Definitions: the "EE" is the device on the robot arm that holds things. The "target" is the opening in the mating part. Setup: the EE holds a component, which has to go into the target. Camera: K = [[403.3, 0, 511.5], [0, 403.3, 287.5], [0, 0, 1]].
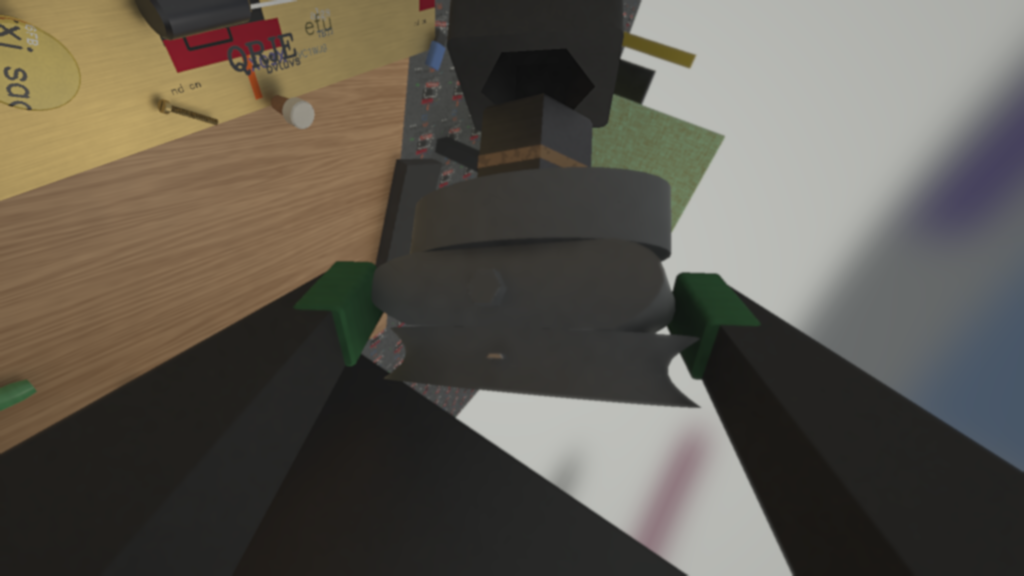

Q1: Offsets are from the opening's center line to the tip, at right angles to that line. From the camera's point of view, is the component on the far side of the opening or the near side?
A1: The near side
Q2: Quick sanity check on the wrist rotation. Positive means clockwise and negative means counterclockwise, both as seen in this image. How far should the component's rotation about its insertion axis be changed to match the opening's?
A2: 18°
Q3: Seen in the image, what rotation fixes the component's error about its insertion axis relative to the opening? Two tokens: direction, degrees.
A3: clockwise 18
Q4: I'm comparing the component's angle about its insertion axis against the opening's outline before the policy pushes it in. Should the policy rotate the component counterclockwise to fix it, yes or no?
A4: No.
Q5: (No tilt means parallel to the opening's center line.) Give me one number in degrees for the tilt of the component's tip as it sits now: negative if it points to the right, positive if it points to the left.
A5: -2°
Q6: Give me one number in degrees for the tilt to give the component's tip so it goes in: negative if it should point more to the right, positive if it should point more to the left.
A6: +2°
